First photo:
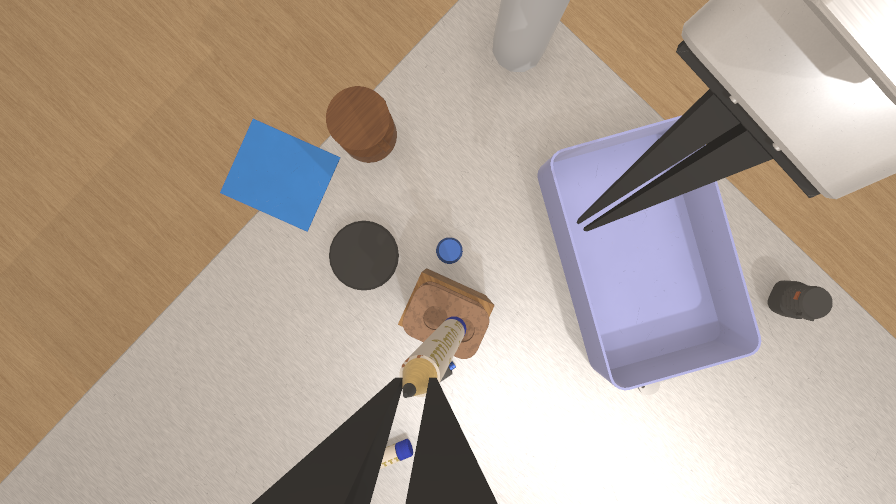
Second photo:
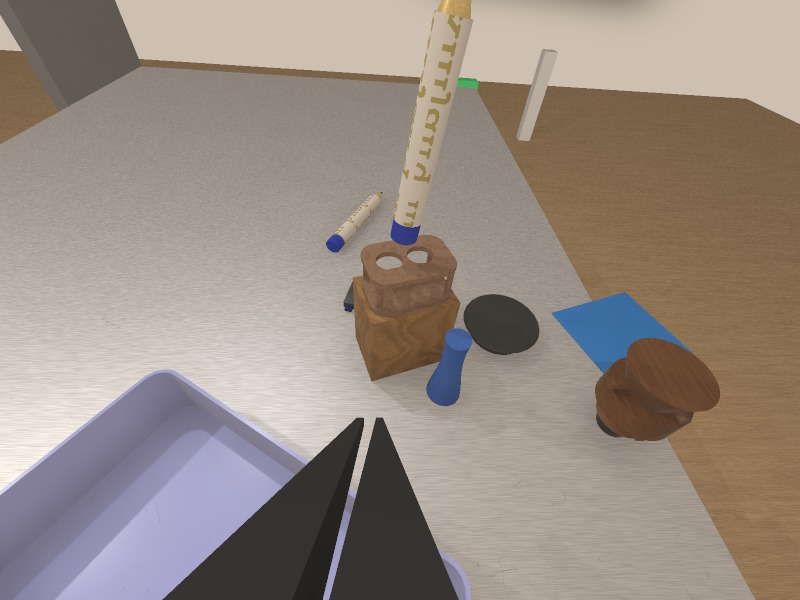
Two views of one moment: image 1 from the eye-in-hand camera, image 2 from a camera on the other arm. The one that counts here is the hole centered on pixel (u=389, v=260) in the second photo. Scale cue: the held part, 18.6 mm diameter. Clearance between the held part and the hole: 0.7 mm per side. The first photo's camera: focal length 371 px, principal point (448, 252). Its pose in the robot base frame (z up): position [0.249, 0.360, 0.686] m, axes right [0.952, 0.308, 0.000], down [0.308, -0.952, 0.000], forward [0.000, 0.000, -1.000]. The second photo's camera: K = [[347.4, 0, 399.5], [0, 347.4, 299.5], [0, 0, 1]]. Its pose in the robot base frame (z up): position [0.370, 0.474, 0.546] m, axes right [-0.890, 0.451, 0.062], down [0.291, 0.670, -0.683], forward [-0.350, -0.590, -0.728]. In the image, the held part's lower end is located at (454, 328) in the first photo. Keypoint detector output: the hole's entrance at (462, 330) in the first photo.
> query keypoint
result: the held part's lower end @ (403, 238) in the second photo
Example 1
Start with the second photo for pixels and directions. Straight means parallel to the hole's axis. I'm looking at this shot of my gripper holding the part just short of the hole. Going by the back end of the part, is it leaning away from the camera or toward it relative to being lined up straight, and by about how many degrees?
Away from the camera, 5°
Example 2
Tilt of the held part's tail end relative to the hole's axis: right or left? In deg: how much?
7° right
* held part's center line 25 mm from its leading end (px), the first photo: (449, 334)
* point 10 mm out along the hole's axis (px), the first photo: (462, 332)
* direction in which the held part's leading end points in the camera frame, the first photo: [0.14, 0.03, 0.99]
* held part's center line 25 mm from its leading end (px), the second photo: (410, 205)
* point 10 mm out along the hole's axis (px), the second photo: (389, 249)
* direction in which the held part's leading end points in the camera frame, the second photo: [-0.18, 0.73, 0.66]
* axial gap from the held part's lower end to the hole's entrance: 19.6 mm
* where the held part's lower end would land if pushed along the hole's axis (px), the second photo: (401, 260)
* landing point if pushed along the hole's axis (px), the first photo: (453, 323)
